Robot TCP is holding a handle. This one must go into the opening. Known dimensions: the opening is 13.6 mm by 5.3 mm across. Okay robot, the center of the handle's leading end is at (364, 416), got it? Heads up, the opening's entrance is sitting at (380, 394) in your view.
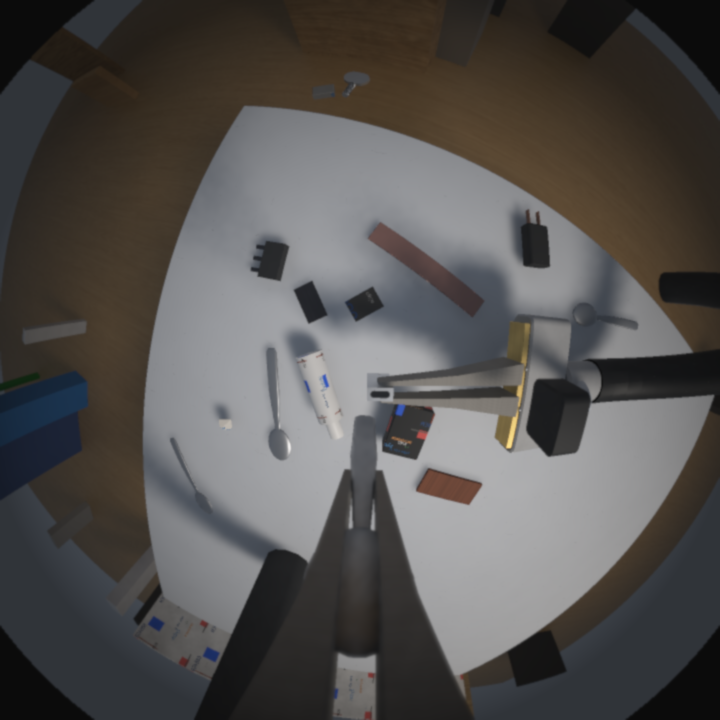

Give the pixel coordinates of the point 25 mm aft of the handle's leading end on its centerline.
(364, 435)
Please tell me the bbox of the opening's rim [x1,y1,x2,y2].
[370, 390, 390, 398]
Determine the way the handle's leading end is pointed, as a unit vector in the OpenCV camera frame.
[0.03, -0.19, 0.98]
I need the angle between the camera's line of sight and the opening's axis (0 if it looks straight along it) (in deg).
18
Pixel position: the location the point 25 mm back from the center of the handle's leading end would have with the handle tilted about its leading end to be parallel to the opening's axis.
(364, 435)
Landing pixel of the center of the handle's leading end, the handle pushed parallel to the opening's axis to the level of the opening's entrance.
(365, 401)
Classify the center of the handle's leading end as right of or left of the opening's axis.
Left
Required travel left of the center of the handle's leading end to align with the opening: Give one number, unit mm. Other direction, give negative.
-10
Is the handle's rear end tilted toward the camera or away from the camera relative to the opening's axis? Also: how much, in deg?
0°
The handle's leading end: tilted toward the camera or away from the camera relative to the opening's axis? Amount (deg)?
0°
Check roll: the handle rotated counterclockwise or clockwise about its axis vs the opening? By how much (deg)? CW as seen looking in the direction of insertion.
4° clockwise
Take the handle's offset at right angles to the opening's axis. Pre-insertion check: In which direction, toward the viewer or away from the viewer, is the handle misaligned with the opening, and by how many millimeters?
Away from the viewer, 5 mm
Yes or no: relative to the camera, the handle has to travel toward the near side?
Yes
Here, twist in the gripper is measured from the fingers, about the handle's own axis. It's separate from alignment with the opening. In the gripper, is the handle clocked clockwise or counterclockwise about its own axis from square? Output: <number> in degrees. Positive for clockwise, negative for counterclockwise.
4
